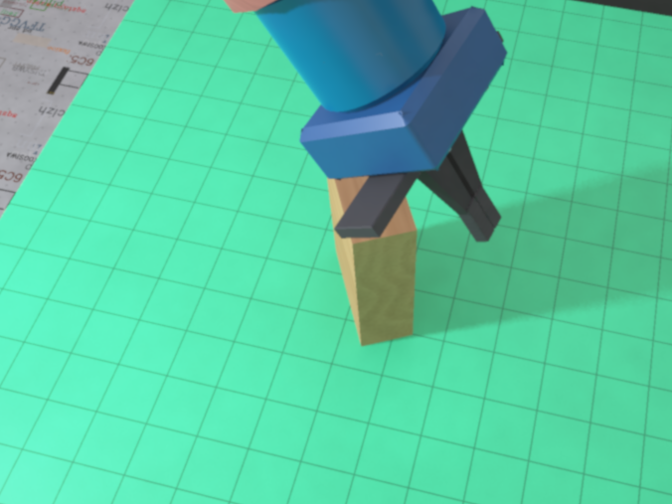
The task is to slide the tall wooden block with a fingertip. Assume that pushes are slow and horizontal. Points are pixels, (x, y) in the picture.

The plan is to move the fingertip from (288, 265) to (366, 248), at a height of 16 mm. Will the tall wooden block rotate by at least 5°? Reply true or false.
true
